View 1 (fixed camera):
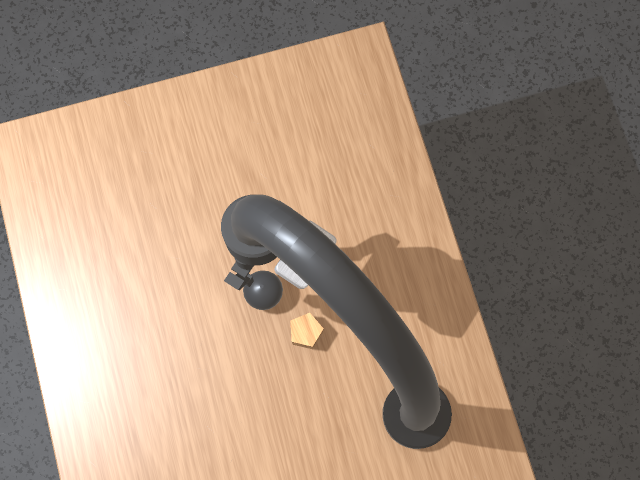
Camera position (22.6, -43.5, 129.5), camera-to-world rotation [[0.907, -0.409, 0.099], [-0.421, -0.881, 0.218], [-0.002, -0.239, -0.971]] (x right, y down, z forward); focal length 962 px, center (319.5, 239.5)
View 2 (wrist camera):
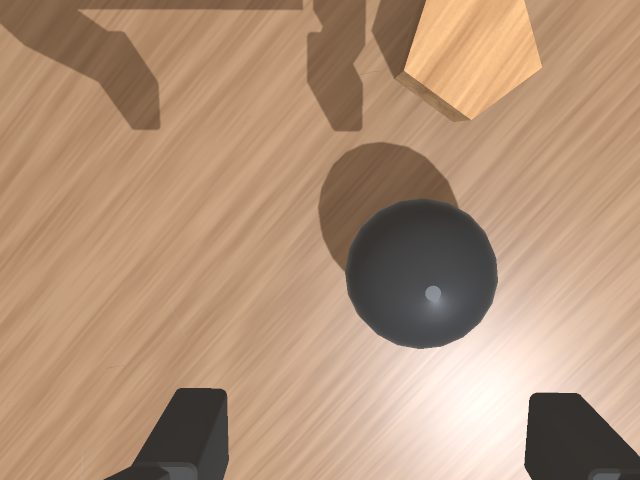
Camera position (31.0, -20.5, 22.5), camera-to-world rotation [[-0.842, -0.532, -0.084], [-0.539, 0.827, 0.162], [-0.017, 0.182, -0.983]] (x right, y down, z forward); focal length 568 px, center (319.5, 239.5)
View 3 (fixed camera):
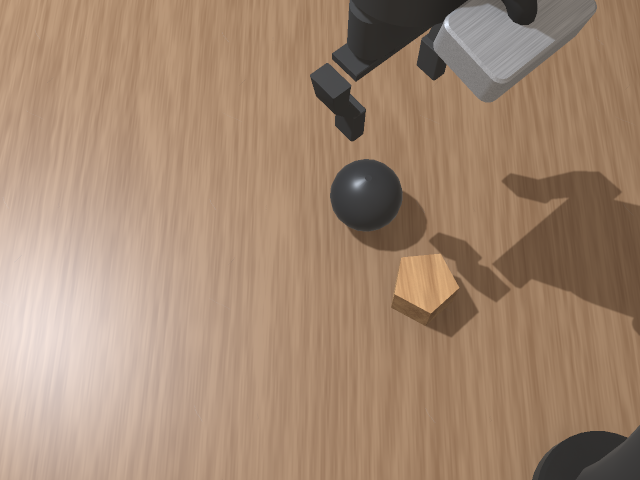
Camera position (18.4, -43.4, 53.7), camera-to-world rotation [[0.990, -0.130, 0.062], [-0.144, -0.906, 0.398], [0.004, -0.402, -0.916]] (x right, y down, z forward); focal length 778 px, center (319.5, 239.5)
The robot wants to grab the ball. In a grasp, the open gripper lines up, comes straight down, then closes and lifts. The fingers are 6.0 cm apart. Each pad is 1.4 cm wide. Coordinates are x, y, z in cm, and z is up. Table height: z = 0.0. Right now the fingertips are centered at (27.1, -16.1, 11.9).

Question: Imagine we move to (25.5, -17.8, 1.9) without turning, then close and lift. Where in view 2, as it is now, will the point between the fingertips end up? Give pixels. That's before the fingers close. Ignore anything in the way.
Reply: (416, 278)

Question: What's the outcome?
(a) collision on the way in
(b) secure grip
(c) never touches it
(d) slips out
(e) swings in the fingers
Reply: b

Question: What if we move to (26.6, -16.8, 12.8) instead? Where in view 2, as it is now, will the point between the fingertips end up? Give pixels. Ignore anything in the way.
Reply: (425, 437)

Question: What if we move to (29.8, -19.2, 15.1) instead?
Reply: (353, 269)

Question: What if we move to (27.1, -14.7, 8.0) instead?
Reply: (337, 395)

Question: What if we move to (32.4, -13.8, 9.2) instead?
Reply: (136, 335)
